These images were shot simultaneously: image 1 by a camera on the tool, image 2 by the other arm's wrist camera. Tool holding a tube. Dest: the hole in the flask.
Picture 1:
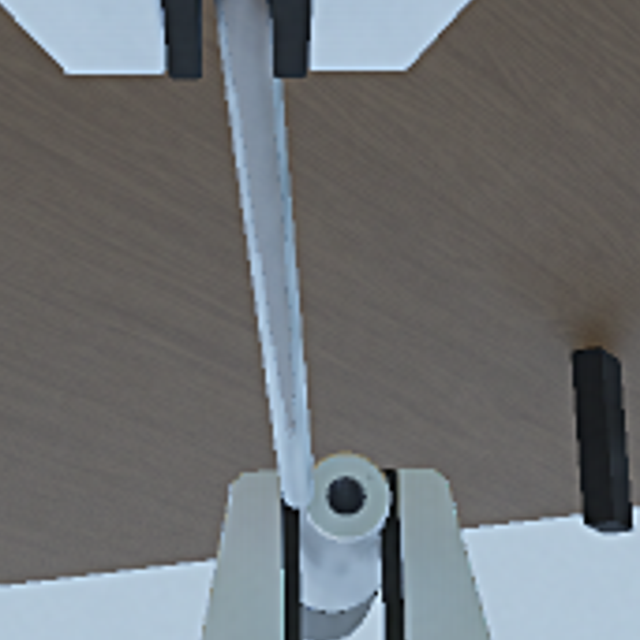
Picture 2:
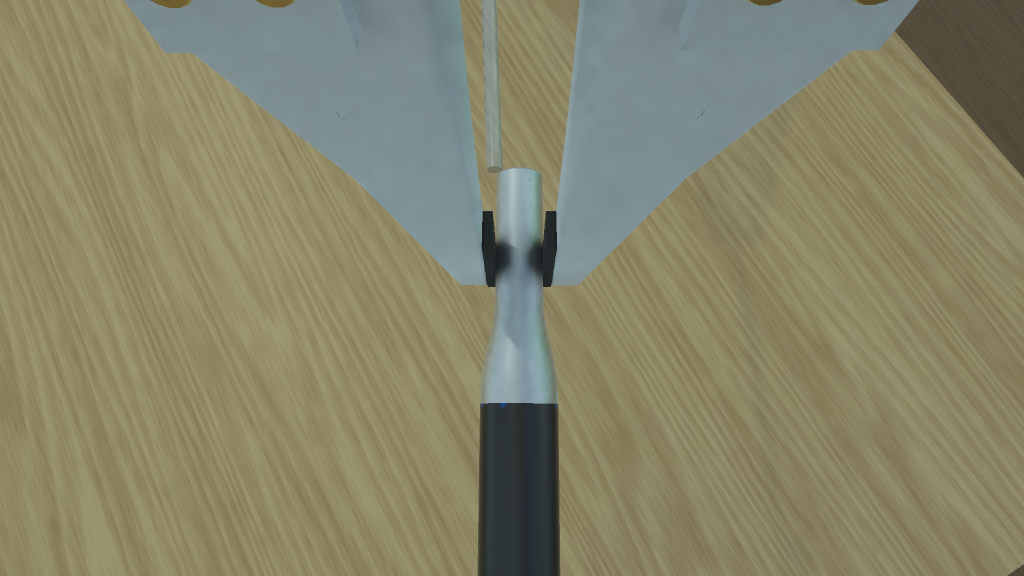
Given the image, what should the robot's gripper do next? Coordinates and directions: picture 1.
Tilt the tube's rear end 3 degrees to the right and 4 degrees toward the bottom of the picture, pivoting on its tip. Shift the tube 6.0 mm to the right. Then slide it straight in.
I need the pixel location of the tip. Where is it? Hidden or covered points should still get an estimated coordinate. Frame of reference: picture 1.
(298, 492)
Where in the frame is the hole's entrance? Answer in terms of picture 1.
(346, 496)
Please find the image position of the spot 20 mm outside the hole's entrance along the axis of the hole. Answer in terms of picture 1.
(353, 470)
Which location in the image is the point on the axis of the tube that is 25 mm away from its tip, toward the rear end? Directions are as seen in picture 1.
(292, 442)
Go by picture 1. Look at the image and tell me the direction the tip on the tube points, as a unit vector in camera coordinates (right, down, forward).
[0.05, 0.39, 0.92]
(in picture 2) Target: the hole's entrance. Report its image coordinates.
(519, 175)
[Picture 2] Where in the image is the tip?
(494, 169)
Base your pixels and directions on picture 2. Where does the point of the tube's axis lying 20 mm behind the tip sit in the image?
(492, 98)
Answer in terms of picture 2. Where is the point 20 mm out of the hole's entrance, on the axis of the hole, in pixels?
(519, 100)
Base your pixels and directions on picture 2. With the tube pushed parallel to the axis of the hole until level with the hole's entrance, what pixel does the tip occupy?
(494, 176)
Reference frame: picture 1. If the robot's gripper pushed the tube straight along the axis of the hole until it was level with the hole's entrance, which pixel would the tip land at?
(297, 494)
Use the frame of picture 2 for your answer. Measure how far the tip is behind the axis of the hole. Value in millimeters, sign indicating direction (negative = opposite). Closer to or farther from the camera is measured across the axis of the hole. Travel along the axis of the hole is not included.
+0.5
